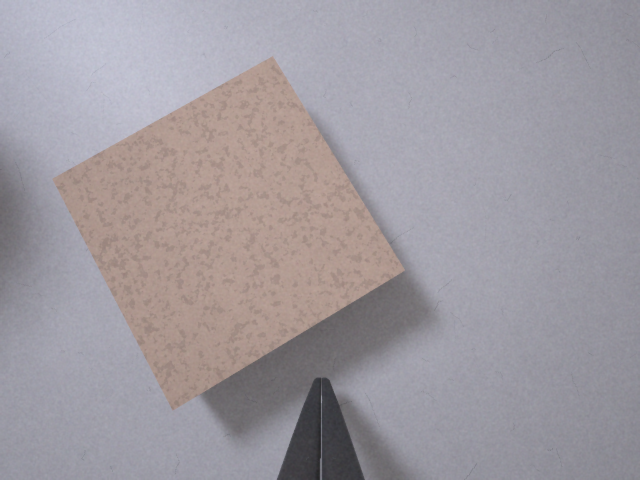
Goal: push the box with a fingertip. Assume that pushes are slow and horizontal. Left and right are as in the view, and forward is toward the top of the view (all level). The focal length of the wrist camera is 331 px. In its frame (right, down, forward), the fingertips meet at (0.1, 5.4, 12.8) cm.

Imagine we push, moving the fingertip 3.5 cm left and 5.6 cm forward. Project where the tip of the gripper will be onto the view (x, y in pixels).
(235, 237)

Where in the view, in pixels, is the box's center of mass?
(233, 227)

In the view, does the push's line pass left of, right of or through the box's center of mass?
Through it

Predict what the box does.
It slides along with almost no turn.
